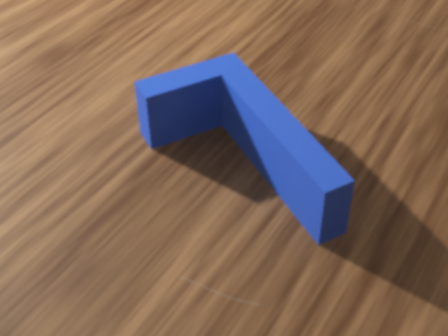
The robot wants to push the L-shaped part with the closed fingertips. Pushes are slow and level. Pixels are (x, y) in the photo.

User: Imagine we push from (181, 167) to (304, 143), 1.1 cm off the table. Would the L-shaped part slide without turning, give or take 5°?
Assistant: No
